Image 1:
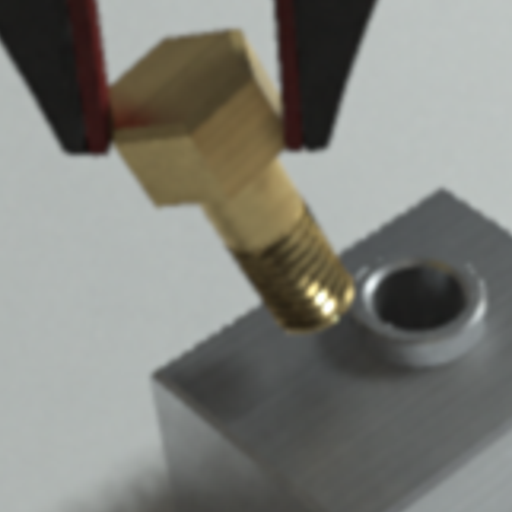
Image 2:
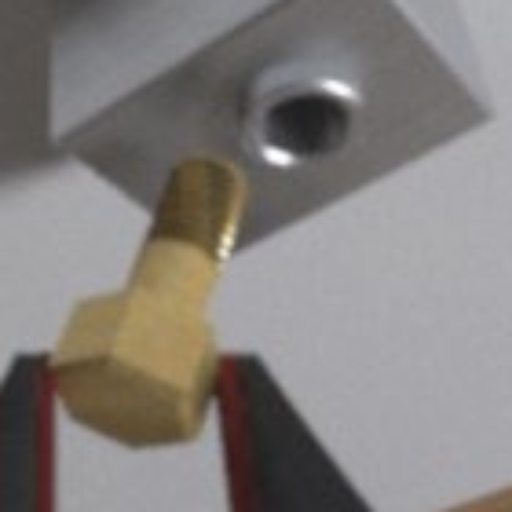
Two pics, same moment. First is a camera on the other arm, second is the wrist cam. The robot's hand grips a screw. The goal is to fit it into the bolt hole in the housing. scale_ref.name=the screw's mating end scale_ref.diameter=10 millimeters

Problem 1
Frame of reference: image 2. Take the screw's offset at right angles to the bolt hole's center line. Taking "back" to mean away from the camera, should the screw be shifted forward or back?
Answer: forward
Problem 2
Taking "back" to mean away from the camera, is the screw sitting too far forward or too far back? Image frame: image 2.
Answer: too far back
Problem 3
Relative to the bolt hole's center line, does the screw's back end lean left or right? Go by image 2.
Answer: left
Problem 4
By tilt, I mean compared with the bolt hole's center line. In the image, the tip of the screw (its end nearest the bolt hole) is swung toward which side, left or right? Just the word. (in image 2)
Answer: right
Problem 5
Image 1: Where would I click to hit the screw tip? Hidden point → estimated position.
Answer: x=315, y=303
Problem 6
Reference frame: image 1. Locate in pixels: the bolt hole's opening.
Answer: x=417, y=294
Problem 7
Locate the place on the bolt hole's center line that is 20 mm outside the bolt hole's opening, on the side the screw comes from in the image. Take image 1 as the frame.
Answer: x=412, y=161
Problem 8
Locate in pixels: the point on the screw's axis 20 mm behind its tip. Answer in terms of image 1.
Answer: x=235, y=177
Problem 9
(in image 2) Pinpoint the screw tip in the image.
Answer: x=210, y=181
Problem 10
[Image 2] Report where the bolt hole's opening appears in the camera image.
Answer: x=303, y=129
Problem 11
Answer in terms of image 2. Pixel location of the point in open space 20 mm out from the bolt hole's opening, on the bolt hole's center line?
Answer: x=327, y=261
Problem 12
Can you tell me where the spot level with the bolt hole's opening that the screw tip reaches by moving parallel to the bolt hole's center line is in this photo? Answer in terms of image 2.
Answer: x=207, y=157
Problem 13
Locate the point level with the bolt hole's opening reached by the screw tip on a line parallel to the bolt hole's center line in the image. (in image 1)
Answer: x=317, y=328
